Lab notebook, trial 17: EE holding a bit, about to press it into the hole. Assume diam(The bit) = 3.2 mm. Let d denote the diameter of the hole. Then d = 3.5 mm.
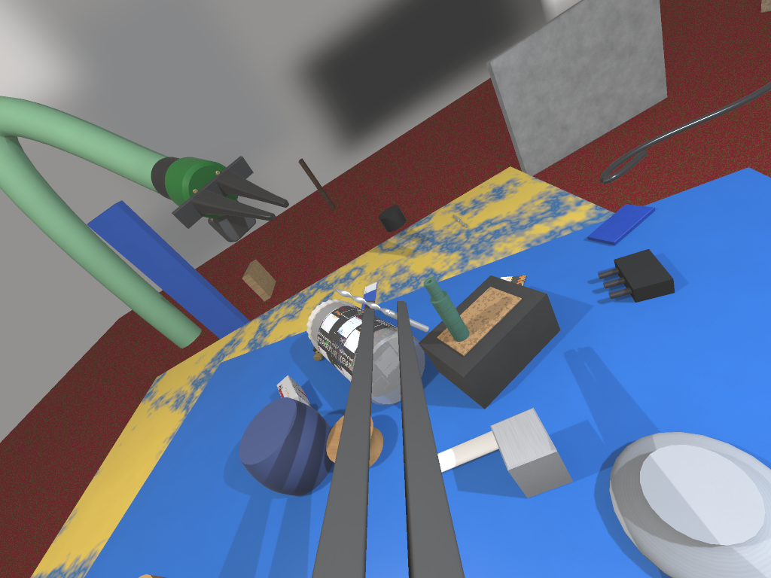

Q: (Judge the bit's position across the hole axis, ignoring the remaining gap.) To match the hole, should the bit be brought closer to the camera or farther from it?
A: Farther
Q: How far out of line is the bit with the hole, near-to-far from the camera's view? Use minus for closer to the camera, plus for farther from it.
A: -43.5 mm
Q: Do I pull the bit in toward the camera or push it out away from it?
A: Push it out away from the camera, 43.5 mm.
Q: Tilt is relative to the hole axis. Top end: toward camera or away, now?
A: away
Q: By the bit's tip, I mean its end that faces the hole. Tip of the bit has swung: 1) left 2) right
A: 2
